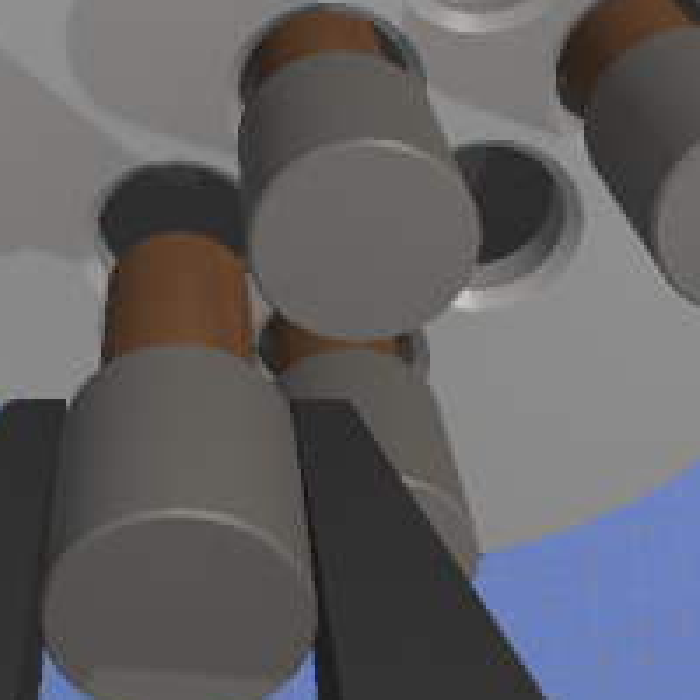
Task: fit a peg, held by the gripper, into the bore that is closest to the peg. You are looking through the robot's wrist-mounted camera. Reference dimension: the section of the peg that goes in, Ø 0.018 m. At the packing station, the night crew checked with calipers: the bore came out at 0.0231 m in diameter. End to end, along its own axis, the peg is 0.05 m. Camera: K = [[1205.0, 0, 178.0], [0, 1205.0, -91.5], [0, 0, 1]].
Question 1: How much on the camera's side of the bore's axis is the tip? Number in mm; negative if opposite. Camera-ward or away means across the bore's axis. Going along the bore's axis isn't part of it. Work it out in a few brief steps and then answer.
Tip at [178, 284], bore at [177, 246]
Gap along the axis ≈ 12.4 mm
Pushed straight in, it lands at [178, 230]
Its miss has a component of 15.8 px towards the camera
Scale that way ≈ 6.32 px/mm
Offset = 15.8 / 6.32 = 2.5 mm
Answer: 2.5
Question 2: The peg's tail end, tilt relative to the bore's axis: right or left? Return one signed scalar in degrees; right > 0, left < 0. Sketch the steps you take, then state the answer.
Tip at [178, 284]
30 mm back along its center line: [178, 458]
If it were straight, that would be at [178, 458]
The difference has a component of 0.0 px left
At about 9.63 px/mm, that's 0.0 / 9.63 = 0.0 mm
Its tail end leans asin(0.0 / 30) = 0° that way
Answer: 0
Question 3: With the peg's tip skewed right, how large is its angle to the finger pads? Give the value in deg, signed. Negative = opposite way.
0
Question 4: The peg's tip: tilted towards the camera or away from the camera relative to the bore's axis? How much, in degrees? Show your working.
If it were straight, the peg would be seen about 35° from end-on
It's seen about 35° from end-on
Its tail end leans 35 - 35 = 0°
Answer: 0°
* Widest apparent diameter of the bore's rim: 167 px
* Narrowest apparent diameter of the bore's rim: 144 px
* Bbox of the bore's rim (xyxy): [94, 172, 261, 316]
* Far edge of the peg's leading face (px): [178, 330]
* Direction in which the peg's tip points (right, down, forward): [0.00, -0.30, 0.95]
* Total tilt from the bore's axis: 0°
